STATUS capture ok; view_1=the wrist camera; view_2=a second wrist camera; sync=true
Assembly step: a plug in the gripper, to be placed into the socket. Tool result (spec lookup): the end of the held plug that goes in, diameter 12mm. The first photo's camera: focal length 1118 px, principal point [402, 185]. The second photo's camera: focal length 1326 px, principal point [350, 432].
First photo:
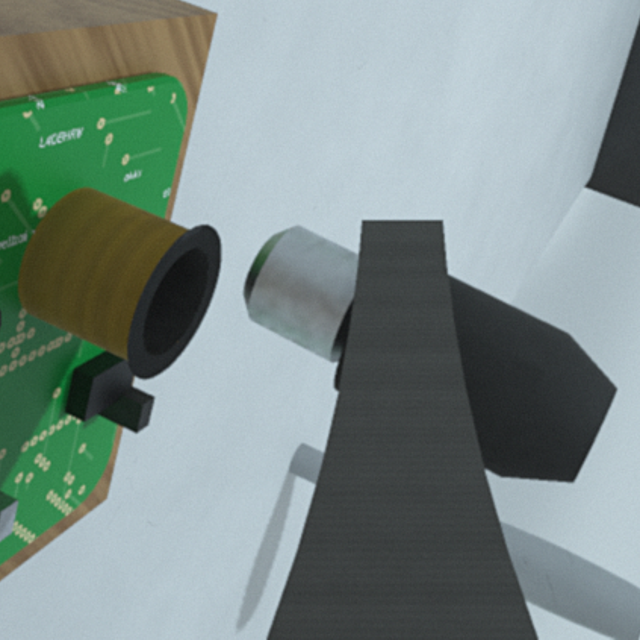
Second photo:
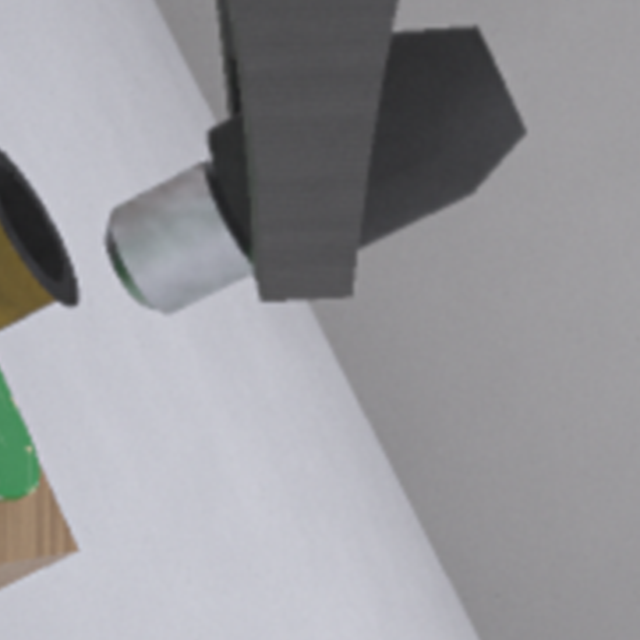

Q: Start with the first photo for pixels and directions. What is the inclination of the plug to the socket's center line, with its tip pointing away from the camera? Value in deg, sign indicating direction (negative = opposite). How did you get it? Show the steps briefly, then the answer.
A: Tip at [263, 266]
30 mm back along its center line: [501, 387]
If it were straight, that would be at [507, 370]
The difference has a component of 2.1 px away from the camera
At about 1.14 px/mm, that's 2.1 / 1.14 = 1.8 mm
Its rear end leans asin(1.8 / 30) = 3° that way, so its tip points toward the camera
Answer: -3
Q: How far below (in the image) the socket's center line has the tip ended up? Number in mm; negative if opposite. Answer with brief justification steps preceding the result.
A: Tip at [263, 266], socket at [176, 301]
Gap along the axis ≈ 5.9 mm
Pushed straight in, it lands at [218, 247]
Its miss has a component of 66.5 px up in the image
Scale that way ≈ 9.0 px/mm
Offset = 66.5 / 9.0 = 7.4 mm
Answer: -7.4
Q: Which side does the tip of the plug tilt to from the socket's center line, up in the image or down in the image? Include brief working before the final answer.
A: Tip at [263, 266]
30 mm back along its center line: [501, 387]
If it were straight, that would be at [507, 370]
The difference has a component of 18.1 px down in the image
At about 9.43 px/mm, that's 18.1 / 9.43 = 1.9 mm
Its rear end leans asin(1.9 / 30) = 4° that way, so its tip points up in the image
Answer: up
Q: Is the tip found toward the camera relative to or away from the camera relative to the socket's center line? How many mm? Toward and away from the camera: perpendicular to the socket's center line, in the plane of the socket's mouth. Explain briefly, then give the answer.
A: The first photo: tip at [263, 266], socket at [176, 301]
The second photo: tip at [127, 269], socket at [29, 224]
Let g be the gap along the axis, d the offset away from the first photo's camera, and s the offset downward in the first photo
s ≈ -7.4 mm
In the first photo it looks 7.0 mm out along the axis: 0.92 g + 0.4 d + 0.01 s = 7.0
In the second photo it looks 8.2 mm across the axis (down is positive): 0.7 d - 0.72 s = 8.2
Solving: g = 5.9 mm, d = 4.1 mm
Answer: away, 4.1 mm
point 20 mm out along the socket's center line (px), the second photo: [210, 130]
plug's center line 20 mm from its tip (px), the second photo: [304, 179]
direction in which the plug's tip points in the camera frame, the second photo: [-0.89, 0.41, 0.20]
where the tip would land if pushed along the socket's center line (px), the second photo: [75, 295]
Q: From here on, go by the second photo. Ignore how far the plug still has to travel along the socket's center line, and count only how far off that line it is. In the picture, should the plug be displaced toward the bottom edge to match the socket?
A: No
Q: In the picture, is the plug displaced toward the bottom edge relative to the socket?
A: Yes
